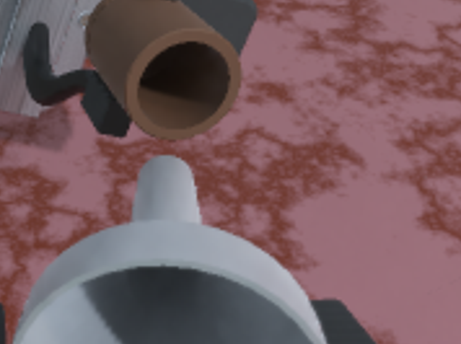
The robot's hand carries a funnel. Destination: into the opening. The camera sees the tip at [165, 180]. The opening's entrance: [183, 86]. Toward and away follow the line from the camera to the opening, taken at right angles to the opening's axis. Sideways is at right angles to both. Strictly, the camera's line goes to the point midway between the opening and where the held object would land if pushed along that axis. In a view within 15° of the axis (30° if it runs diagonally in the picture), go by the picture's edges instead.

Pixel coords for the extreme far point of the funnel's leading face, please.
[180, 201]
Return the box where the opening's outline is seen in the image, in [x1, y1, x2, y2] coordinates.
[137, 41, 229, 129]
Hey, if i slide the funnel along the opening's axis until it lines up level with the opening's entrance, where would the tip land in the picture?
[146, 152]
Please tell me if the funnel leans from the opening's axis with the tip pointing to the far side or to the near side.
Far side
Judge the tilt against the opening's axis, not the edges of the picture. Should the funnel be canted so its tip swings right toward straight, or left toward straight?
Left
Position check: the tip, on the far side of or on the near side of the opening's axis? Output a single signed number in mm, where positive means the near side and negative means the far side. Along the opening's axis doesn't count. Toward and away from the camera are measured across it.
-7
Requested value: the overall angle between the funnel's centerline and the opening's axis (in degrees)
22°
